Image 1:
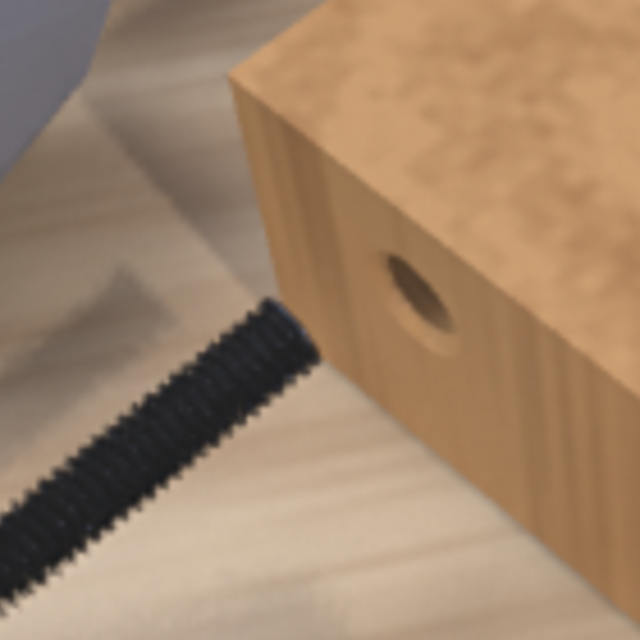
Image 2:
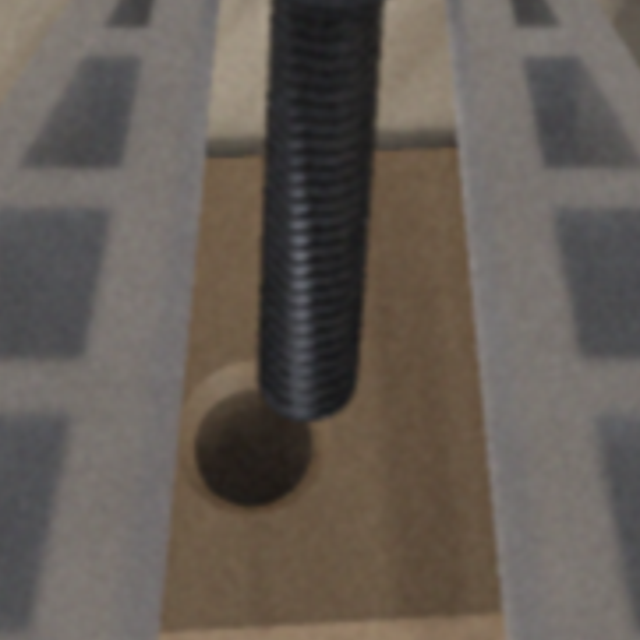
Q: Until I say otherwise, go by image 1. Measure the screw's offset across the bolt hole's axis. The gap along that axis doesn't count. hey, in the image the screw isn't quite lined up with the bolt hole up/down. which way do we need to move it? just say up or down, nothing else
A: down

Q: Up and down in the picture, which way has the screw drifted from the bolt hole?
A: Up

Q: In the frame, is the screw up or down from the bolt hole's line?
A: It's up from the line in the frame.

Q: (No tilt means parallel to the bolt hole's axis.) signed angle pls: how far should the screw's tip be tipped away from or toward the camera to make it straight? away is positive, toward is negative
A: +5°
